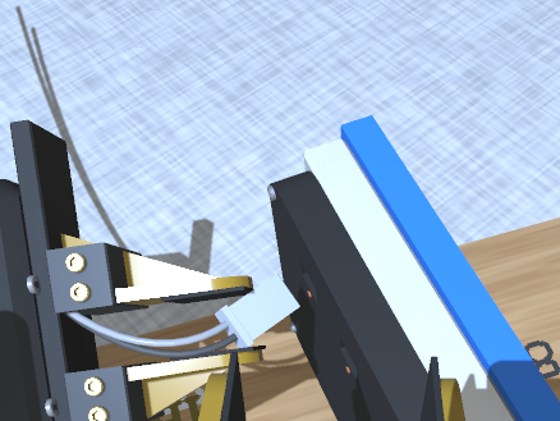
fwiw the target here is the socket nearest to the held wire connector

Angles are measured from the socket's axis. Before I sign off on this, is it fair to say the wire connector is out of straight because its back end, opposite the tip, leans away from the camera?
No

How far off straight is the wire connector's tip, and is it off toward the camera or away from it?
17°, away from the camera

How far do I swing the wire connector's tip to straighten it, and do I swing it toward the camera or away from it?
17°, toward the camera

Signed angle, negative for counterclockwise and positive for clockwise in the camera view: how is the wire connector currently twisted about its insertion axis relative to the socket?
30°

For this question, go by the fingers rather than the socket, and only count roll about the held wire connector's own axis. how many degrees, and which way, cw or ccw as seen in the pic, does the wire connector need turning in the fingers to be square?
8° cw

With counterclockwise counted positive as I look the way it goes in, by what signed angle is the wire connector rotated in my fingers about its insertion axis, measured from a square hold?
8°

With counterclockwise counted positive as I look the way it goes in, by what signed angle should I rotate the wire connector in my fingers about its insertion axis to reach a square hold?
-8°

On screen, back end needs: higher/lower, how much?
Higher, 13°

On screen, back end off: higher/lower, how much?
Lower, 13°

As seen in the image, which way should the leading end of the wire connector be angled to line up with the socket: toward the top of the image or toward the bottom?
bottom
